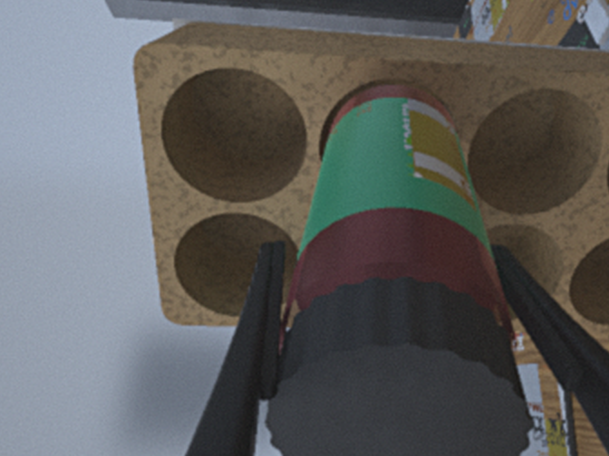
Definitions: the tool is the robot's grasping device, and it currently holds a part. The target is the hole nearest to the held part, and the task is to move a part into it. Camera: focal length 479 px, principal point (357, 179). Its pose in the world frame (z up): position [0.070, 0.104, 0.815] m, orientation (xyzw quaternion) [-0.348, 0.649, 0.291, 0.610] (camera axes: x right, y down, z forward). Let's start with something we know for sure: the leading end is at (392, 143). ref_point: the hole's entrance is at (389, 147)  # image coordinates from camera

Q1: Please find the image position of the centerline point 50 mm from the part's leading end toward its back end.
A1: (393, 243)

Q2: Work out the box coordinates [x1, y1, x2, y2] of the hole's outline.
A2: [319, 78, 458, 208]

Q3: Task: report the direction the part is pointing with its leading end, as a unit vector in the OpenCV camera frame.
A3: [0.06, -0.50, 0.86]

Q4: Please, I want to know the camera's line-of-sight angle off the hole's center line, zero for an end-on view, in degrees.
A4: 22°

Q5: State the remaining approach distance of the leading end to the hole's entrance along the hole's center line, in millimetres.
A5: 12 mm

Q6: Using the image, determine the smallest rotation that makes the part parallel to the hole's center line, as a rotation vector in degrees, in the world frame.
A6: [3, -5, 6]

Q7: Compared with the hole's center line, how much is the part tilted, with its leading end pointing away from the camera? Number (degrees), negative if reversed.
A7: -3

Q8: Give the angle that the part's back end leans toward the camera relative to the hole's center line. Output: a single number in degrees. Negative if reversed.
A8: -3

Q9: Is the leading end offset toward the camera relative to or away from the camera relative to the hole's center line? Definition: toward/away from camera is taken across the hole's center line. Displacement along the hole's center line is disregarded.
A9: toward

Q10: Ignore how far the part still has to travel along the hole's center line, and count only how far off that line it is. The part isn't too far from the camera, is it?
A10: No, it isn't.

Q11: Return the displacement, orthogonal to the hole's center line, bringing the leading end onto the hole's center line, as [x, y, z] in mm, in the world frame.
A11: [-2.9, 5.3, -0.9]

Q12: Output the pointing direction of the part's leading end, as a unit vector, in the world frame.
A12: [0.91, 0.39, -0.11]

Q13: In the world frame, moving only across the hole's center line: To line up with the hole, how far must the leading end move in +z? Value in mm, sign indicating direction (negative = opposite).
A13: -1

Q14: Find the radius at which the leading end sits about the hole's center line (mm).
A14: 6 mm
